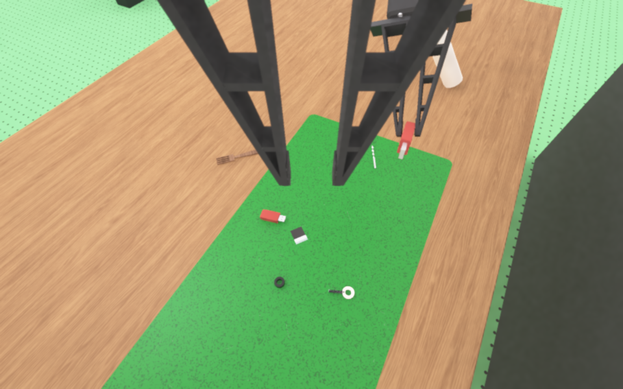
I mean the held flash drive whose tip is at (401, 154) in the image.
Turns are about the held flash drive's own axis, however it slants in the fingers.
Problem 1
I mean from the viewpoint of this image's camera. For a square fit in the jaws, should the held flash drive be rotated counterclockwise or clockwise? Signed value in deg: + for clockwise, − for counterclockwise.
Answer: -18
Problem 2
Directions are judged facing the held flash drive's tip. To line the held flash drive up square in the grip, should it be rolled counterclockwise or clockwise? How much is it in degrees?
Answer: Counterclockwise, 18°
